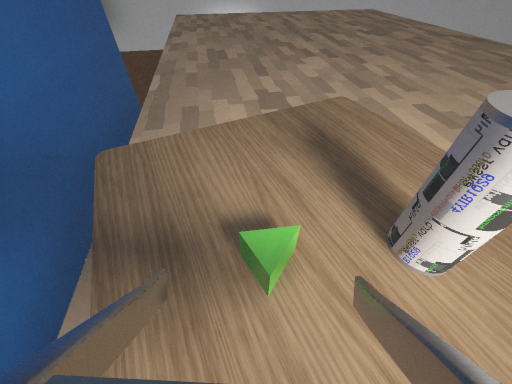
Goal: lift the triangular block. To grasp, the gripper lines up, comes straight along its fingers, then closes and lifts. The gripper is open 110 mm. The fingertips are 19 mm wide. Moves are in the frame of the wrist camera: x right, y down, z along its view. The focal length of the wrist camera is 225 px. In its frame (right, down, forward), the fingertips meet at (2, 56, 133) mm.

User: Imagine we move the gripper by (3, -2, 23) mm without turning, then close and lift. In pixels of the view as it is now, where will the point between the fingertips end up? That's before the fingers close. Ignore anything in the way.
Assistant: (264, 270)

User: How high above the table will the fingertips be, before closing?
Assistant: 37 mm

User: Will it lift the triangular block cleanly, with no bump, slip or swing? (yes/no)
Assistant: no
